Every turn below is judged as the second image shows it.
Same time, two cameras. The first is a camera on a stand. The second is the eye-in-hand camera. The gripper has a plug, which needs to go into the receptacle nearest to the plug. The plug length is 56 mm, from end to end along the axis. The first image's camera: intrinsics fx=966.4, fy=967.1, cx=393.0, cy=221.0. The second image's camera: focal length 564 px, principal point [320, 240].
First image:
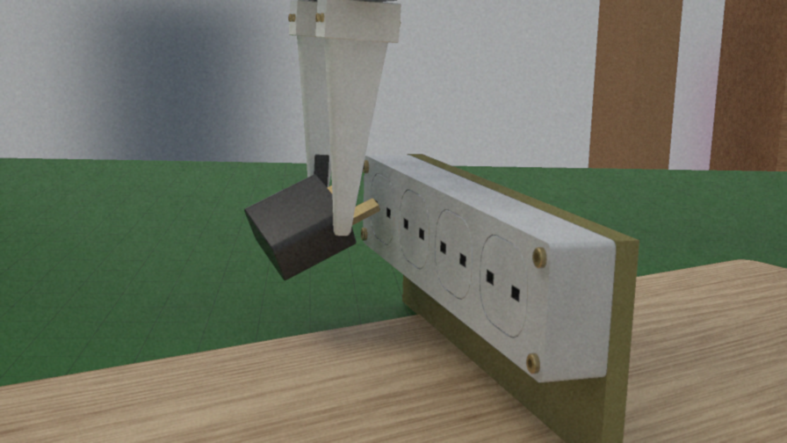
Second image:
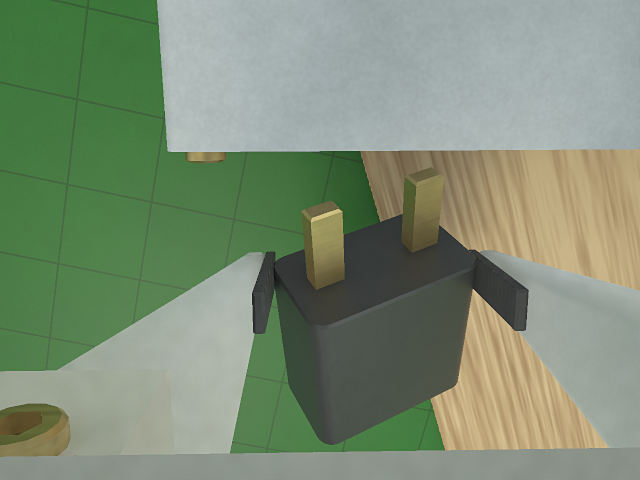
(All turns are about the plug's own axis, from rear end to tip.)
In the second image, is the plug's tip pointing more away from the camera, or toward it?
toward

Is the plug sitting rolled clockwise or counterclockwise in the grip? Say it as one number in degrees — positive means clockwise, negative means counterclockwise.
-26
